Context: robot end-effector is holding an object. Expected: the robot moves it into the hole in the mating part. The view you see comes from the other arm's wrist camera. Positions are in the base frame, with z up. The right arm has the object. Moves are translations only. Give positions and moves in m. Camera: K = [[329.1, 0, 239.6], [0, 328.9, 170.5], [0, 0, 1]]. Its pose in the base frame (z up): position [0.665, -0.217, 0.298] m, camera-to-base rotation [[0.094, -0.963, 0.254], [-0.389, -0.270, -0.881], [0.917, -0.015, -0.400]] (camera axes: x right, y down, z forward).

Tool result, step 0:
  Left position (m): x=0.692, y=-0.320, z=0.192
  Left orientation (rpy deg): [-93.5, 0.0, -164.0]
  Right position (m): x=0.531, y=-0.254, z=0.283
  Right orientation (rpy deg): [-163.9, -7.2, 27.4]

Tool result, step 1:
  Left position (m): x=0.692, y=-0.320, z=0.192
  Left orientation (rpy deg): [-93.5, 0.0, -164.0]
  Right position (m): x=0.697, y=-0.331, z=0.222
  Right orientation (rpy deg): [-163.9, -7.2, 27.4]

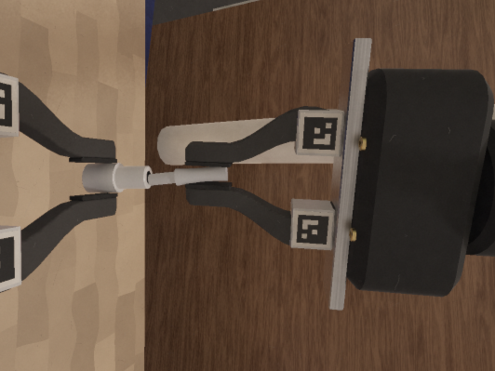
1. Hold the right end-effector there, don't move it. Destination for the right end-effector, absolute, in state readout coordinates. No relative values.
x=0.697, y=-0.331, z=0.222
